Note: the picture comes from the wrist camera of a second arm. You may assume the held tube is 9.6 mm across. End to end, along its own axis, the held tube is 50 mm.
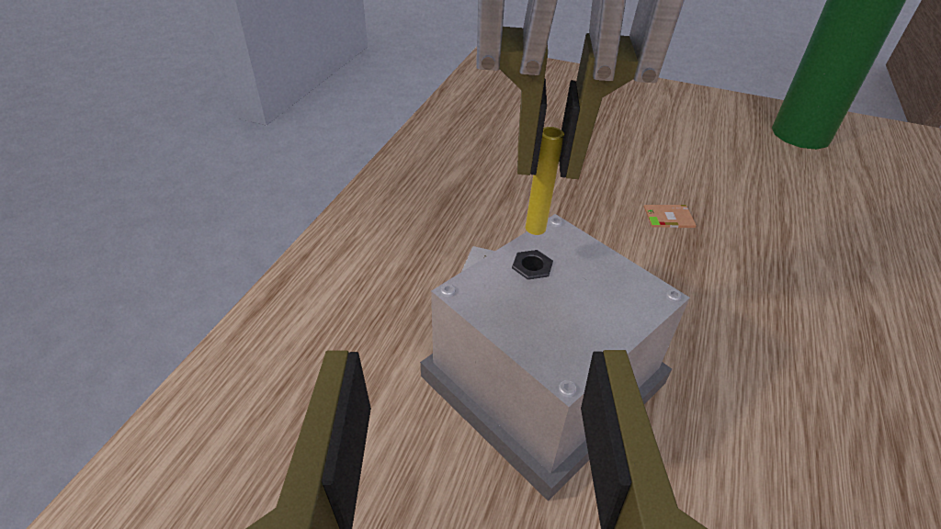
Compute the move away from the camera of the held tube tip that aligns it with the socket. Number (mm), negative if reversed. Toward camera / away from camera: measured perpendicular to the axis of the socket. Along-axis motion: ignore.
0.3
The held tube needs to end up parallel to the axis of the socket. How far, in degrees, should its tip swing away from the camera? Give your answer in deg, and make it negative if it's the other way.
0
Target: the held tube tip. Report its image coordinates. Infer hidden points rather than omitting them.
[535, 228]
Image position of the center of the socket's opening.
[532, 262]
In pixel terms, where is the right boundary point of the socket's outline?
[543, 264]
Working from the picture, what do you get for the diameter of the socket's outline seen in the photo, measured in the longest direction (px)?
22 px
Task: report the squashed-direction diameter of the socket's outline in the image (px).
15 px
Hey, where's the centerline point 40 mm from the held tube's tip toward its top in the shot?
[548, 153]
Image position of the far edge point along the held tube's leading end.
[536, 221]
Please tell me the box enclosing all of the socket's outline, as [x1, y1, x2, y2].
[522, 255, 543, 270]
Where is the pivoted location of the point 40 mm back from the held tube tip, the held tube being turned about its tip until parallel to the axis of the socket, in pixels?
[546, 153]
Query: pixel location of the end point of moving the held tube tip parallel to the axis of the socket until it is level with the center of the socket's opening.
[530, 262]
